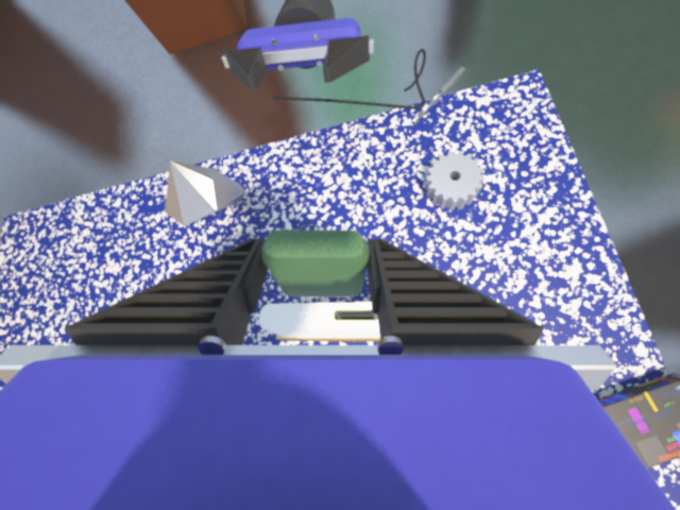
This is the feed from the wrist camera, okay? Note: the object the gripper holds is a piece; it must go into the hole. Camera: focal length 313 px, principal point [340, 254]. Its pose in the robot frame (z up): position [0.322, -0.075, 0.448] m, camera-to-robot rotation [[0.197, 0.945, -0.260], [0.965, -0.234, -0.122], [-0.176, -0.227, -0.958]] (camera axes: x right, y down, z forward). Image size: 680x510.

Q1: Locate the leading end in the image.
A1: [323, 291]
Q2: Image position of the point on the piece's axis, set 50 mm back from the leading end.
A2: [314, 245]
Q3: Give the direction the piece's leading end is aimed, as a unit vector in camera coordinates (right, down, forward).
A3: [0.00, 0.38, 0.93]
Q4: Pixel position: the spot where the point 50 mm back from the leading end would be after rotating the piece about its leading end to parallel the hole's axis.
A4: [285, 245]
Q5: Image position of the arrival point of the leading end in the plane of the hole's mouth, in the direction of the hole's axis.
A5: [349, 322]
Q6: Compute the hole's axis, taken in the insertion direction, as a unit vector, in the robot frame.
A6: [0.15, -0.03, -0.99]
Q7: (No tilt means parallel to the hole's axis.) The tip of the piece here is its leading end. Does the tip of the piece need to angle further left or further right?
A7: Further right
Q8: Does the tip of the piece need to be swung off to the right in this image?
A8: Yes.
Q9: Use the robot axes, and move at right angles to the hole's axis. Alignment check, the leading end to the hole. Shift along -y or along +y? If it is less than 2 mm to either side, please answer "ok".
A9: +y
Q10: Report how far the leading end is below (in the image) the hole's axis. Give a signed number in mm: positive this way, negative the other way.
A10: +5
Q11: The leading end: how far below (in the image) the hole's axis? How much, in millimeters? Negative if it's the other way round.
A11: +5
